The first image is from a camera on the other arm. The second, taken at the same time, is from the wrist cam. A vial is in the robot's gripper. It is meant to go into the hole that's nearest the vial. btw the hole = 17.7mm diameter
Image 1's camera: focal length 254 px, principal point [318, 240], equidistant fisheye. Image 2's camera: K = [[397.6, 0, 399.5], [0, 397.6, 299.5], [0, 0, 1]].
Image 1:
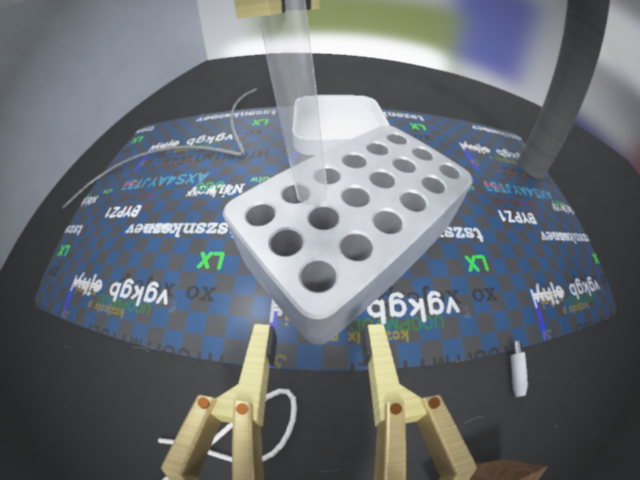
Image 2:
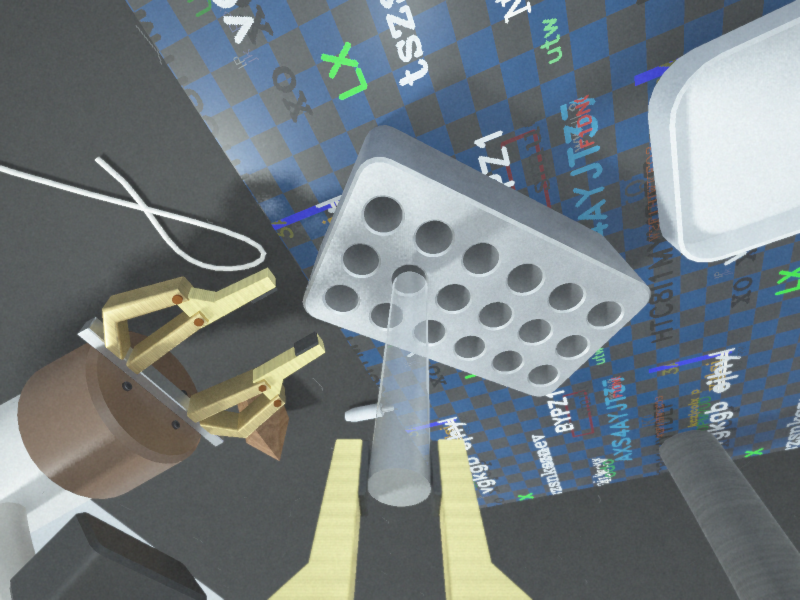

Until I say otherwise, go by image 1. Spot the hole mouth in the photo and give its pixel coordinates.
[323, 216]
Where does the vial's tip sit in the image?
[312, 195]
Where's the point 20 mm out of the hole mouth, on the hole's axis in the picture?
[324, 190]
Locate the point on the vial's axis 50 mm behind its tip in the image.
[298, 110]
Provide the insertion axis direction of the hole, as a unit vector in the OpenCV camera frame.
[0.01, 0.58, 0.81]
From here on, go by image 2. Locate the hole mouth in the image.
[408, 280]
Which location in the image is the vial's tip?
[410, 285]
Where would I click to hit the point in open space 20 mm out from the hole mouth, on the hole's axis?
[409, 304]
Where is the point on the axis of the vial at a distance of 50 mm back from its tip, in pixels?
[406, 354]
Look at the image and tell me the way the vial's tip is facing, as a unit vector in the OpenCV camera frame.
[0.05, -0.53, 0.85]
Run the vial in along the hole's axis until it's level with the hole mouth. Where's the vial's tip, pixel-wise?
[409, 269]
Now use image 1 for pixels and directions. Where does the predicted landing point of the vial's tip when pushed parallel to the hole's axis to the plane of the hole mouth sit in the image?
[313, 212]
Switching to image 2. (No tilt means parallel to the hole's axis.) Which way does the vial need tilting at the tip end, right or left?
Left
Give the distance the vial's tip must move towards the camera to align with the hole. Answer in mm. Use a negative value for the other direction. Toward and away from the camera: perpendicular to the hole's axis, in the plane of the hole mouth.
-6.6
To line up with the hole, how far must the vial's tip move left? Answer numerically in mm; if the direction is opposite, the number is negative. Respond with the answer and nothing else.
0.5
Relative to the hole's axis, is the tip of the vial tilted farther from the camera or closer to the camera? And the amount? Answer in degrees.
Farther, 4 deg
